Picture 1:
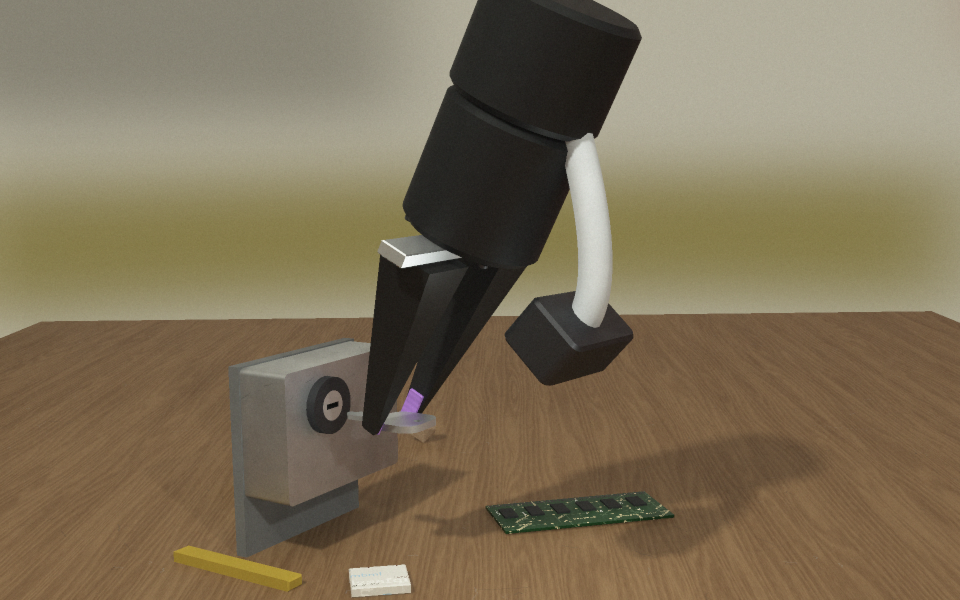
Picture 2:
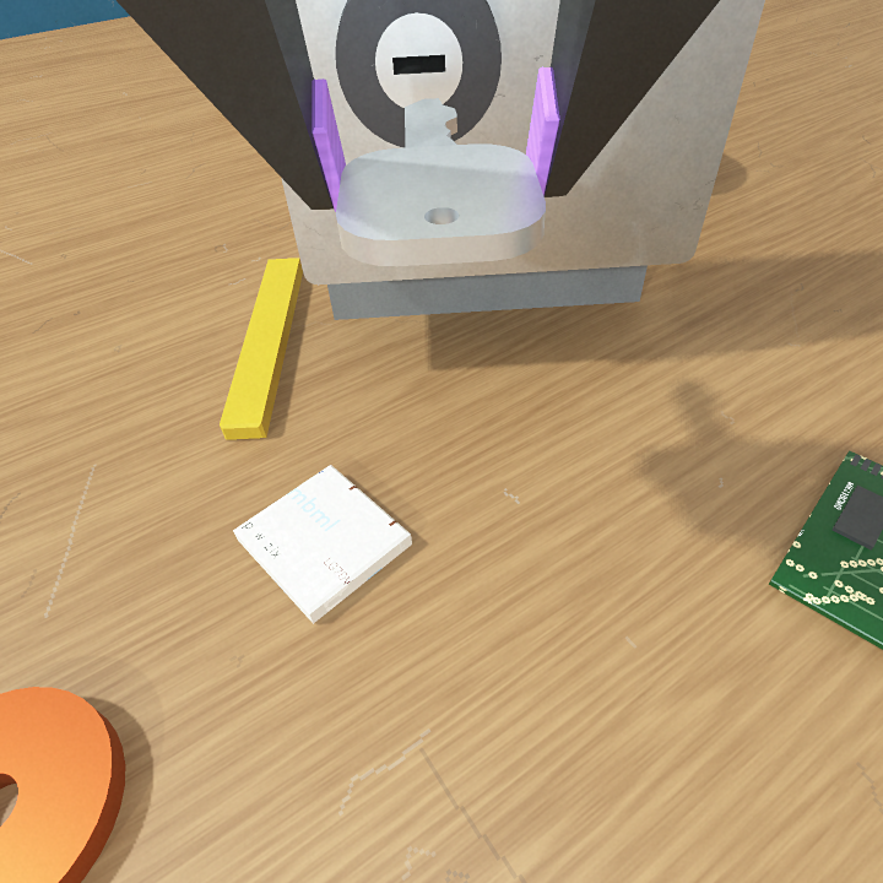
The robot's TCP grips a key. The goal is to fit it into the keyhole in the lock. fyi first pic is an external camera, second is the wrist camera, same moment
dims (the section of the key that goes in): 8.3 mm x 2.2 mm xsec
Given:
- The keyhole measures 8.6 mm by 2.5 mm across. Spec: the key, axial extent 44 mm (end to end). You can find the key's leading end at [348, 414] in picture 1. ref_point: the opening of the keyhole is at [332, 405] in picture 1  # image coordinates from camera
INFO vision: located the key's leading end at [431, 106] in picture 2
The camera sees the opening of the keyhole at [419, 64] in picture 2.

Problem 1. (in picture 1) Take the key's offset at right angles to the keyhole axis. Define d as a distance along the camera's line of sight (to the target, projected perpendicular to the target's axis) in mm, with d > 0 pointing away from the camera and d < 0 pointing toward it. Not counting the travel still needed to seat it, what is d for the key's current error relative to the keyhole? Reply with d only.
2
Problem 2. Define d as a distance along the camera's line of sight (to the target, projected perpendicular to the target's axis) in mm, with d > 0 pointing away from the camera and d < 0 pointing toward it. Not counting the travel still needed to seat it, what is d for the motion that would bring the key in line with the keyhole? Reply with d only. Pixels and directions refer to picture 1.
-2
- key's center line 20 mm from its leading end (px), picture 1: [383, 419]
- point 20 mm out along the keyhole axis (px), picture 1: [366, 410]
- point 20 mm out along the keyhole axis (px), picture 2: [421, 109]
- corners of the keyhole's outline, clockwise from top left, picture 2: [392, 57], [445, 54], [445, 71], [393, 74]
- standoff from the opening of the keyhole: 0.8 cm
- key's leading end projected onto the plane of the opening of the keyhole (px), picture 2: [429, 88]
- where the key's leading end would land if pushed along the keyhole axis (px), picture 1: [335, 412]
